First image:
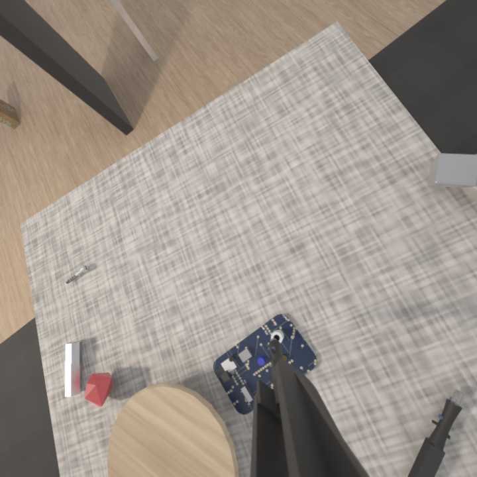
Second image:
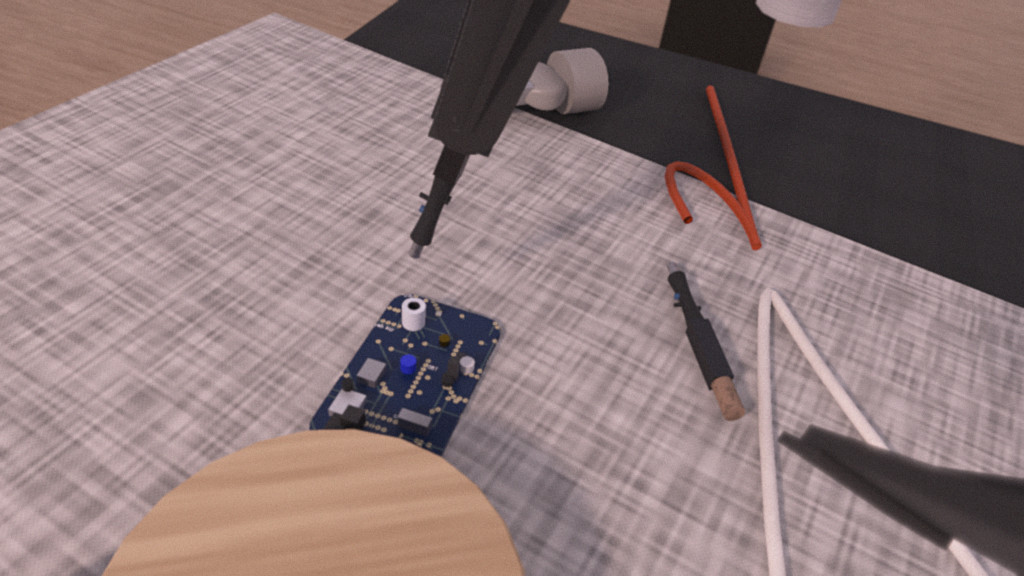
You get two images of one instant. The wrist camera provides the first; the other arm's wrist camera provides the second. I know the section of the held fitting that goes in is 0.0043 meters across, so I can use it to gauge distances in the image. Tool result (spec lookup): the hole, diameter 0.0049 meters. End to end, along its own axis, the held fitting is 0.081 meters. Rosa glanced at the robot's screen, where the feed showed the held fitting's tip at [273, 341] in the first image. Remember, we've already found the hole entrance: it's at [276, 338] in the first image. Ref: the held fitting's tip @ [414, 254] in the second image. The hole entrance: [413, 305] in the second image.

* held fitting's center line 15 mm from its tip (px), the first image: [276, 350]
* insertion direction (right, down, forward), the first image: [0.29, 0.18, 0.94]
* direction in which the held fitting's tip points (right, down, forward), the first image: [0.04, 0.03, 1.00]
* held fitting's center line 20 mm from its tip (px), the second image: [431, 212]
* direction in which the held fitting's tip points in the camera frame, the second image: [-0.38, 0.69, 0.62]
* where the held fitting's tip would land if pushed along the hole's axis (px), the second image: [413, 300]
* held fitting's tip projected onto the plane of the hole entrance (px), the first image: [278, 334]

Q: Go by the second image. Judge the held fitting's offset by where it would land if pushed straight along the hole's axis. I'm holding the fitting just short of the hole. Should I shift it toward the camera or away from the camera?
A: I should shift it toward the camera.

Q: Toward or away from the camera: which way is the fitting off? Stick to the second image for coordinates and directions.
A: Away from the camera

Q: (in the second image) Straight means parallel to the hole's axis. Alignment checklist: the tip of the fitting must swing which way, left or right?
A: right

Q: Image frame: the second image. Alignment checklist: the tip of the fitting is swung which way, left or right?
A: left
